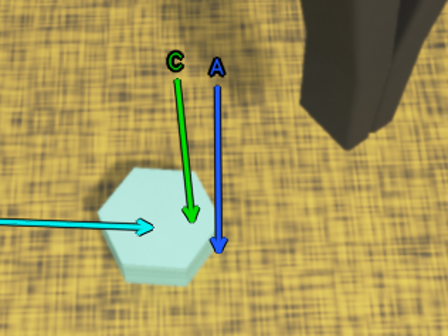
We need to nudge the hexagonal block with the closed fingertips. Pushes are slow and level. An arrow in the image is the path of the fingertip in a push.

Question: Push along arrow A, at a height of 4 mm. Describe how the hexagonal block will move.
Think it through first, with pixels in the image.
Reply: The push goes from (217, 87) to (218, 250).
In the image, it goes mostly down.
The center of mass is at (160, 227).
The push's line passes right of the center of mass.
Pushing down, right of the center of mass, turns it clockwise.
Answer: It slides, and turns clockwise by about 50° (seen from above).
